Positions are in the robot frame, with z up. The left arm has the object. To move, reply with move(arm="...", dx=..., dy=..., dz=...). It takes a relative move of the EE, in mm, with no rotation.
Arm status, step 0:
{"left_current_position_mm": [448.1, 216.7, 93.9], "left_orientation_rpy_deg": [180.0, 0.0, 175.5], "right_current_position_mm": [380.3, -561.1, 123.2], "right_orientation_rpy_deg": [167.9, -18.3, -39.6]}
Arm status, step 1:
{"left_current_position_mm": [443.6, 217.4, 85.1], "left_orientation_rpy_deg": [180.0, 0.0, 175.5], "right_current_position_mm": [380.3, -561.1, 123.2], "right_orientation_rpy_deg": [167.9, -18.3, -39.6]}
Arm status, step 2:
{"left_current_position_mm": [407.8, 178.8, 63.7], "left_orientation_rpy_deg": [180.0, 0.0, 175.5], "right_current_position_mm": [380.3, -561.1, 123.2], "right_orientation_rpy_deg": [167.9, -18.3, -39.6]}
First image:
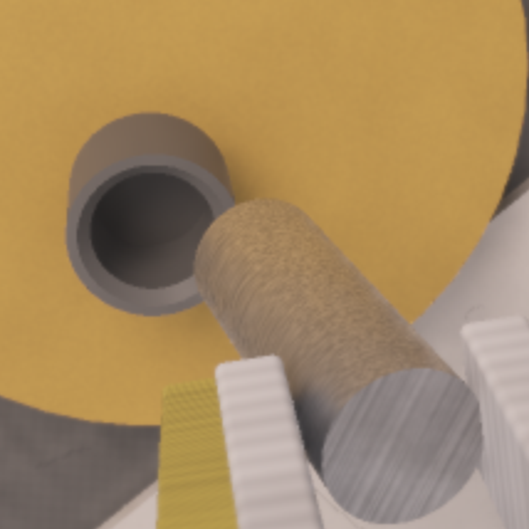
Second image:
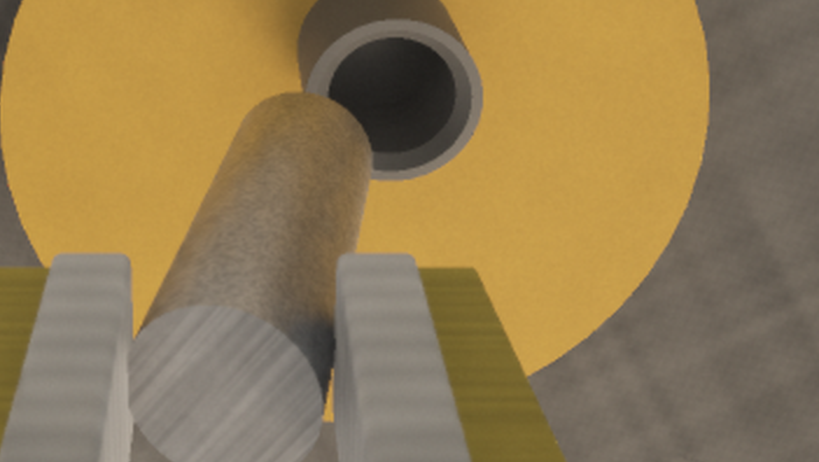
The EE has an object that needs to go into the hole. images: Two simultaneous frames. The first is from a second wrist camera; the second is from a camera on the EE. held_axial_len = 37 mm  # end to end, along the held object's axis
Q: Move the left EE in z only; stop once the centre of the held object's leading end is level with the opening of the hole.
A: move(arm="left", dx=0.0, dy=0.0, dz=-11.8)
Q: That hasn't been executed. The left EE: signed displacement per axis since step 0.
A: [-40.3, -37.9, -30.2]
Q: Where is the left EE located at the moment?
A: [407.8, 178.8, 63.7]
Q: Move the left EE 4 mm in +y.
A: move(arm="left", dx=0.0, dy=4.0, dz=0.0)
